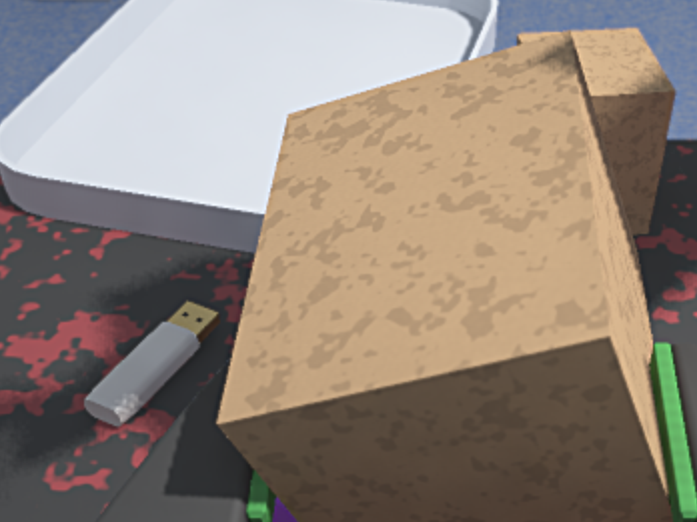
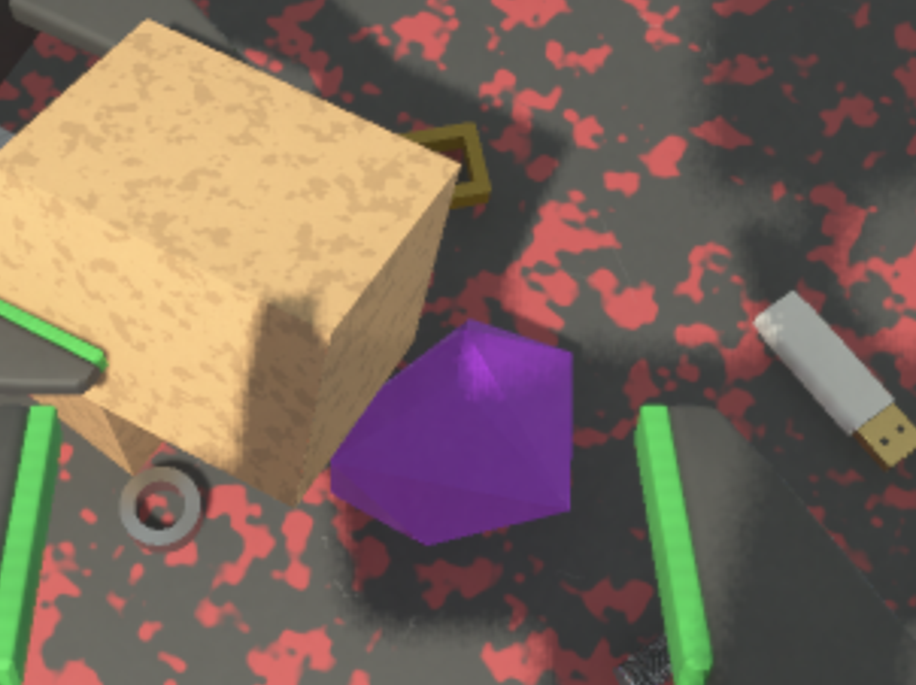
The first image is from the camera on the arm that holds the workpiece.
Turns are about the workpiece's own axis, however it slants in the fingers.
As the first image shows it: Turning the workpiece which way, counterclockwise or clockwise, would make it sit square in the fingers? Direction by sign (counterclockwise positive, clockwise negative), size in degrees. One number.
-19
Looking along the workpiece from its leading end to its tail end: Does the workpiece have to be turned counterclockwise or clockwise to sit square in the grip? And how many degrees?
Counterclockwise, 19 deg
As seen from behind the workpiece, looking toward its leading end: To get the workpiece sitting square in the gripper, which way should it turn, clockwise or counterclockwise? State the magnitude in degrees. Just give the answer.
Clockwise, 19 deg
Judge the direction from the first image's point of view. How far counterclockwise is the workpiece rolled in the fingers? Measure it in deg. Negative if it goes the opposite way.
19
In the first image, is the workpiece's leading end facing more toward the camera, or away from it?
Away
